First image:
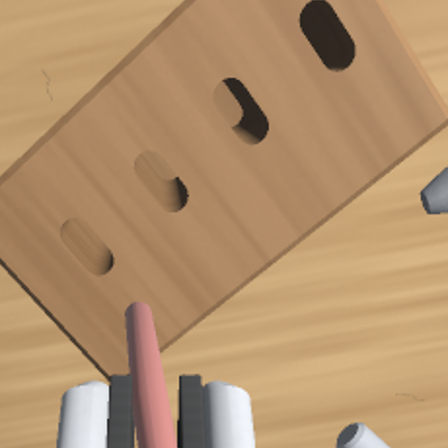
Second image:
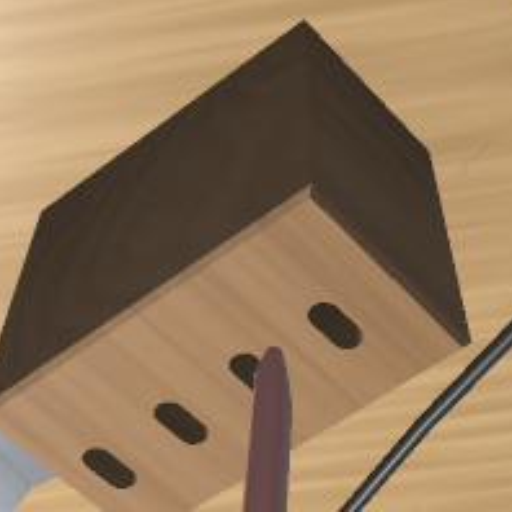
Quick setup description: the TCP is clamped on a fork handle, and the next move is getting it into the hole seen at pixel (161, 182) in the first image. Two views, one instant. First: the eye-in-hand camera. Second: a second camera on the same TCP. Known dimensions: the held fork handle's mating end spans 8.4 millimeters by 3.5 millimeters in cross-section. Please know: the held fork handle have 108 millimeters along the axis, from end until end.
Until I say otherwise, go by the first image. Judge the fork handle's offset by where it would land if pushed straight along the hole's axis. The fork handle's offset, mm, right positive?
-2.8 mm
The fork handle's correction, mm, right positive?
2.8 mm
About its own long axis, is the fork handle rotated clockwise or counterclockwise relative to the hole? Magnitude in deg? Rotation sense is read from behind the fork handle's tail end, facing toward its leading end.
clockwise, 30°
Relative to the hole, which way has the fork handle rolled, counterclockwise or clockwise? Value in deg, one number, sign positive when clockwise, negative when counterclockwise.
30
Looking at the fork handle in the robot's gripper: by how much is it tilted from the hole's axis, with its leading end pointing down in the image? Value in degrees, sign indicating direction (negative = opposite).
1
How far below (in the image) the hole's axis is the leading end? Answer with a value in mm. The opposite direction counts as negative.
16.5
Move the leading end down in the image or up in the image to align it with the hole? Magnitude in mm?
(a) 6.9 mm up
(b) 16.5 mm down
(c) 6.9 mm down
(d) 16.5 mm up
d
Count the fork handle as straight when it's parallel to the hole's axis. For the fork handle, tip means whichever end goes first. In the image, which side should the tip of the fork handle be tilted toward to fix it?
Right
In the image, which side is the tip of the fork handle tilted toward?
Left
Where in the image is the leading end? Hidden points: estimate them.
(140, 324)
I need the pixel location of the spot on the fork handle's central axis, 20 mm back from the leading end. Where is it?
(147, 375)
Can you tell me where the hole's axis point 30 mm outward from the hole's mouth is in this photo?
(163, 220)
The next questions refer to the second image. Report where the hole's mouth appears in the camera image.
(256, 375)
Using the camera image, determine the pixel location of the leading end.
(276, 361)
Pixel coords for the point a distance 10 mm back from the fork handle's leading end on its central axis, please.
(270, 436)
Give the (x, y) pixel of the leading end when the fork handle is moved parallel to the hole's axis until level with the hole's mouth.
(276, 282)
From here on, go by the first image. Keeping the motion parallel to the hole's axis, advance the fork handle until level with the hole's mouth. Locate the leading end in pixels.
(142, 298)
